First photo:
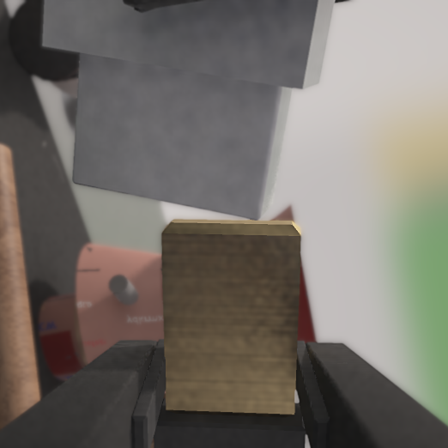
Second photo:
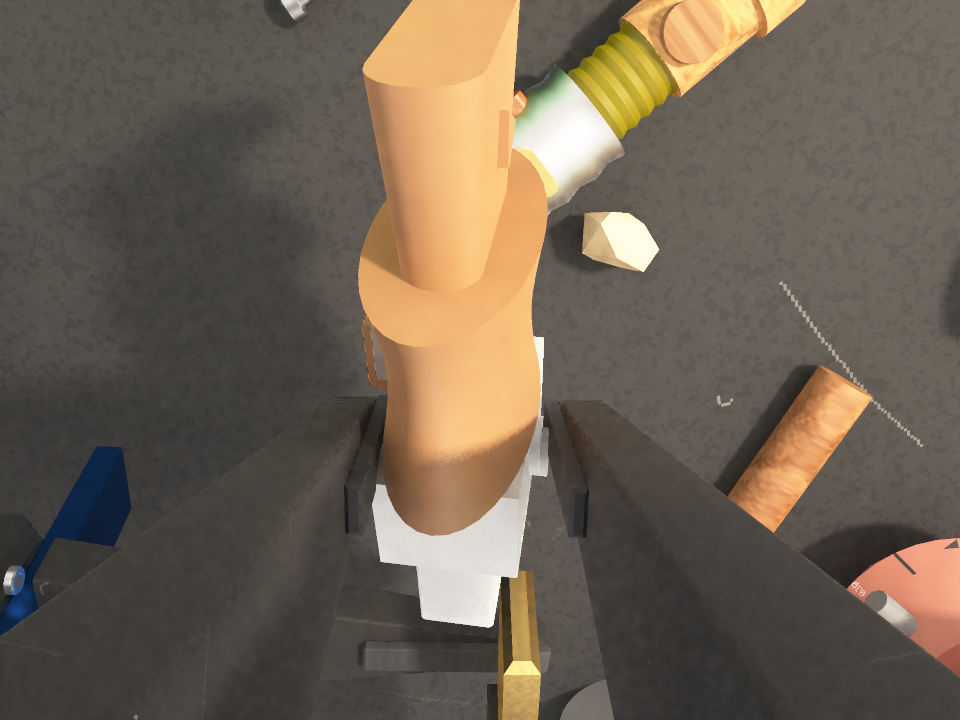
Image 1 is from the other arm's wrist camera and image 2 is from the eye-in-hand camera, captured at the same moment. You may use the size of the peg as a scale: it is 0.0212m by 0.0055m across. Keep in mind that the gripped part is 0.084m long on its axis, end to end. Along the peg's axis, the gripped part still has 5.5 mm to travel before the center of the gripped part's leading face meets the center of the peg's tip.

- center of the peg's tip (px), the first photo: (231, 221)
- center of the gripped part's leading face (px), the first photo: (174, 194)
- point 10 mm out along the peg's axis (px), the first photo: (232, 155)
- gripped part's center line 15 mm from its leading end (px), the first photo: (187, 84)
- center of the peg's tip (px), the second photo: (519, 613)
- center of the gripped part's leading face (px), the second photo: (470, 553)
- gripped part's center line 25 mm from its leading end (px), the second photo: (466, 444)
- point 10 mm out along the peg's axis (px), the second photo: (521, 567)
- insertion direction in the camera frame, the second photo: [-0.01, 0.86, 0.51]
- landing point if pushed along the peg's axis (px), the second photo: (470, 577)
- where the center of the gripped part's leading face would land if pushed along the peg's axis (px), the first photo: (175, 232)
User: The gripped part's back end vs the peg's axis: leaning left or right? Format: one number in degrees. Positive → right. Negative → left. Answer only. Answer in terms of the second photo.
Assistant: -1
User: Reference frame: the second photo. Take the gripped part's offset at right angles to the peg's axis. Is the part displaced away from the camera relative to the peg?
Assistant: Yes
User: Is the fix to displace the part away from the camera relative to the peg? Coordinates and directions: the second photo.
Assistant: No
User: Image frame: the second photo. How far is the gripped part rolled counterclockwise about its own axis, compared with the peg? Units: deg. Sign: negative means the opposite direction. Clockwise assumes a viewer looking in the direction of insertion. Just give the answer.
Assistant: -9
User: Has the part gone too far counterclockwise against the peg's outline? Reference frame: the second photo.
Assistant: No
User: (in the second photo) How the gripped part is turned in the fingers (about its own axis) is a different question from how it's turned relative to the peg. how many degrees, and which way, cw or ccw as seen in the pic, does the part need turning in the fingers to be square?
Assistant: 9° ccw
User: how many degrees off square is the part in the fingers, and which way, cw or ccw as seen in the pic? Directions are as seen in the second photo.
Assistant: 9° cw
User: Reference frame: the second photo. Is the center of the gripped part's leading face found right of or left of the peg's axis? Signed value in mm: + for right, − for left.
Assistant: -8.0
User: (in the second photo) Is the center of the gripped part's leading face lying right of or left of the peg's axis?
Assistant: left
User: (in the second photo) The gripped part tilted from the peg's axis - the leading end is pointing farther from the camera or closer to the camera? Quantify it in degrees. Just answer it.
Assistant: 8 degrees farther
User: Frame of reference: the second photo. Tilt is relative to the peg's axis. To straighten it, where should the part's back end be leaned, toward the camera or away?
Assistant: It should be leaned away from the camera.
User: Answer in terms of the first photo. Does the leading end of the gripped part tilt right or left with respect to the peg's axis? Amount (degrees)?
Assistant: 8 degrees left
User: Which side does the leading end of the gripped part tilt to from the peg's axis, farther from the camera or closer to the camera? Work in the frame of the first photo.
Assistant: farther
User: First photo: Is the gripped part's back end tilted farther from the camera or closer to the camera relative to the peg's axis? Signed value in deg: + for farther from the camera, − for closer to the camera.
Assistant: -2
